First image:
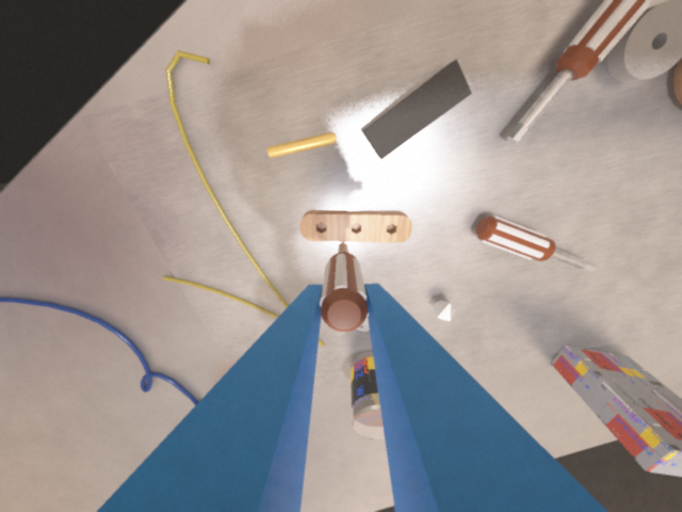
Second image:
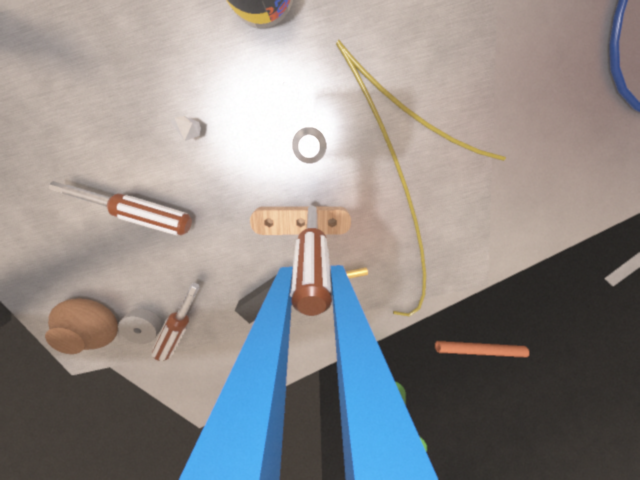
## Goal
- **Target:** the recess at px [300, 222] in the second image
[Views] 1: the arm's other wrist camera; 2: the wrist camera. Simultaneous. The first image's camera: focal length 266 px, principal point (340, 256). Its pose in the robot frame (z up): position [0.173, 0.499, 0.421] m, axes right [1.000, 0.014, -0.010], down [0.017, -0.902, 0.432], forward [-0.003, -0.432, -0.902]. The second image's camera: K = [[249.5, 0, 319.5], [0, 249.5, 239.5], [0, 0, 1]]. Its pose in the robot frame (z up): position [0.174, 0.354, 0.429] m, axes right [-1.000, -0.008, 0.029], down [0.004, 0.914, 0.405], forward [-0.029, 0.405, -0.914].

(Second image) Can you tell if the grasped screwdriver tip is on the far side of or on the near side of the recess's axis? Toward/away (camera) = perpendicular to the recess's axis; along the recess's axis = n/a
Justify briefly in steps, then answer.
The second image: tip at (312, 209), recess at (300, 222)
The first image: tip at (343, 246), recess at (356, 228)
Let g be the gap along the axis, d the offset away from the second image's camera, and s the offset to the right in the second image
s ≈ 9.1 mm
In the second image it looks -12.2 mm out along the axis: 0.34 g + 0.94 d - 0.06 s = -12.2
In the first image it looks 12.7 mm out along the axis: 0.34 g - 0.91 d - 0.22 s = 12.7
Solving: g = 5.1 mm, d = -14.2 mm
Answer: Near side
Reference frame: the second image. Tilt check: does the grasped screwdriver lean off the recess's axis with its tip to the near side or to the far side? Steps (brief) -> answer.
If it were straight, the grasped screwdriver would be seen about 17° from end-on
It's seen about 25° from end-on
Its tail end leans 25 - 17 = 8° to the far side, so its tip points to the near side
Answer: Near side
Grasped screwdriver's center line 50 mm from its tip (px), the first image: (343, 268)
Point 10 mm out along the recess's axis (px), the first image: (356, 233)
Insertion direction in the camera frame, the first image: [0.01, -0.43, 0.90]
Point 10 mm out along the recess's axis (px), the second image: (300, 226)
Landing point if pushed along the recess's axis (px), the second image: (312, 207)
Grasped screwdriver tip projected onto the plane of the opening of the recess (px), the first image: (343, 244)
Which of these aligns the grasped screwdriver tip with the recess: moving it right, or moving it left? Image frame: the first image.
Right
